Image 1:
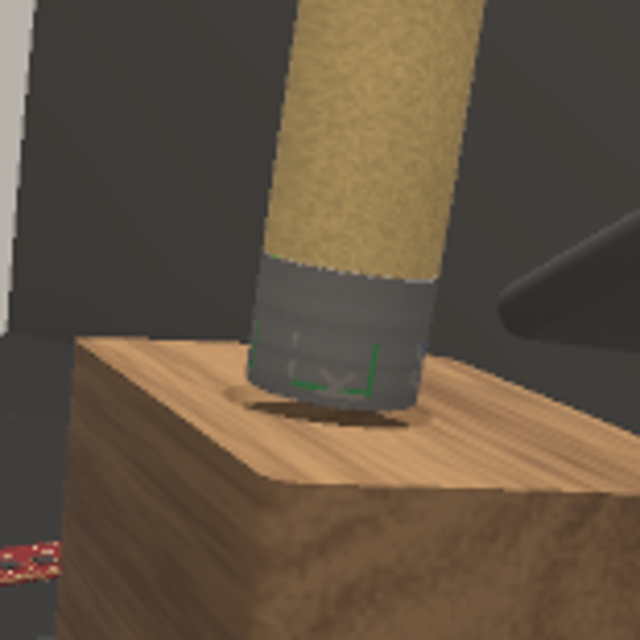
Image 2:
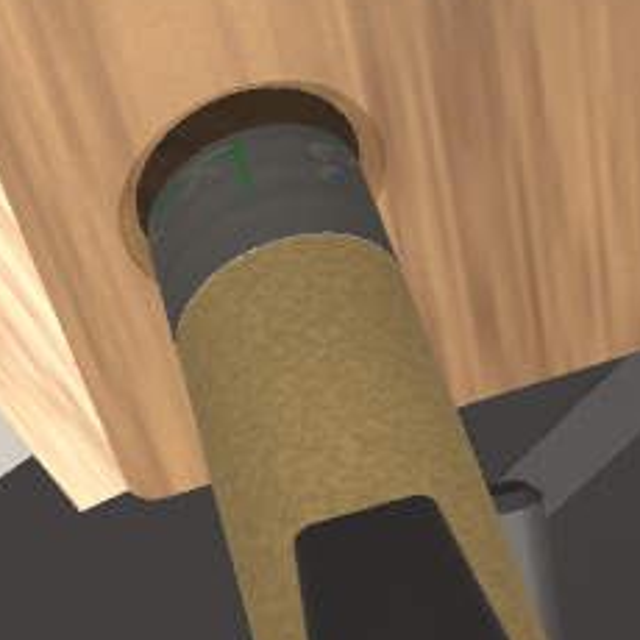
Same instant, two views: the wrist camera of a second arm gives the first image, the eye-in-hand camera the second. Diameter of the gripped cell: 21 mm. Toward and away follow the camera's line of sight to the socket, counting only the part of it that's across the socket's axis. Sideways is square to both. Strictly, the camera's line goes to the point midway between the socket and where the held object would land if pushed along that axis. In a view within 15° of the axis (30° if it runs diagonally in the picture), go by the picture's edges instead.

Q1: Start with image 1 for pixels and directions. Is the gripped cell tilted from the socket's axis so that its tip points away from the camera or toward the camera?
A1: Away

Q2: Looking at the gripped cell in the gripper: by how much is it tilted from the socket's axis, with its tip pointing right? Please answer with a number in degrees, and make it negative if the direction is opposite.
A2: -2

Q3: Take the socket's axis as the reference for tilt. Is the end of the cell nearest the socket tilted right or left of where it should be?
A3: left

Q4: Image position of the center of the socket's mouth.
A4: [328, 404]

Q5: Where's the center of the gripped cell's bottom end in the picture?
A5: [330, 390]

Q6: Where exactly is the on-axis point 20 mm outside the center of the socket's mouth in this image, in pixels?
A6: [348, 243]

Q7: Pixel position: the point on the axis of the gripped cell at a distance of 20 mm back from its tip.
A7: [356, 229]

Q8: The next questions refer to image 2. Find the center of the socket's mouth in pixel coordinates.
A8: [250, 196]

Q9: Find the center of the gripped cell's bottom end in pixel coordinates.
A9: [253, 211]

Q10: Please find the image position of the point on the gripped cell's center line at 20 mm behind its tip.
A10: [299, 352]

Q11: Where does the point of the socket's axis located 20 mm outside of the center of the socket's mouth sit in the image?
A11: [291, 329]

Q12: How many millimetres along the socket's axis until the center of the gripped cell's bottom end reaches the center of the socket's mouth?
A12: 2 mm

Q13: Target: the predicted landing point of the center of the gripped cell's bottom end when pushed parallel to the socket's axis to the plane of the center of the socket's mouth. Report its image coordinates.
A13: [249, 200]

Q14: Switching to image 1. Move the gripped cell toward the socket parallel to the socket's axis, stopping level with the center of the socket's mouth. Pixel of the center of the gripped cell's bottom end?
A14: [328, 404]
